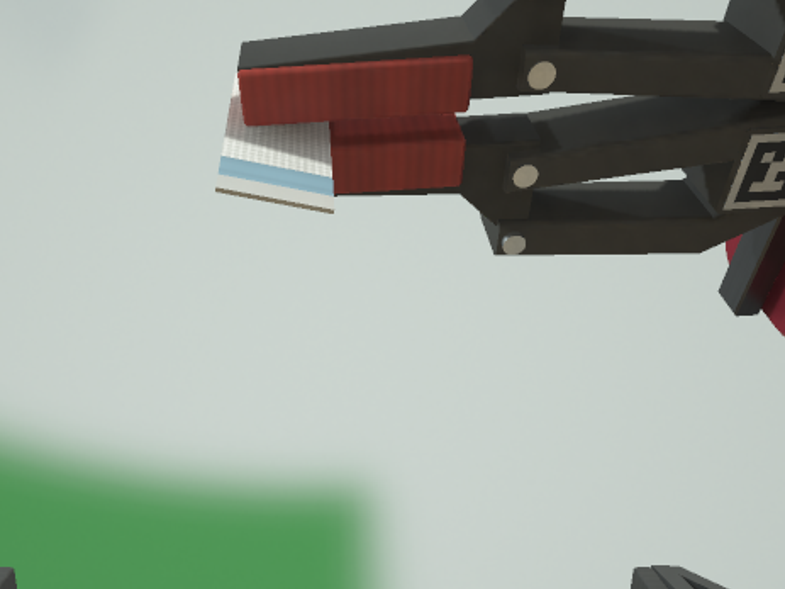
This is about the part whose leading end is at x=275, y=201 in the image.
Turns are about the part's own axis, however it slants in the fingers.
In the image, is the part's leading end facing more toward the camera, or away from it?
toward
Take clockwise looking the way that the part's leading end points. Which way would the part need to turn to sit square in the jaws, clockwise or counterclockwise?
clockwise
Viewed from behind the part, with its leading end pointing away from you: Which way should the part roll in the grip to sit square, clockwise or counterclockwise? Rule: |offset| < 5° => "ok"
clockwise
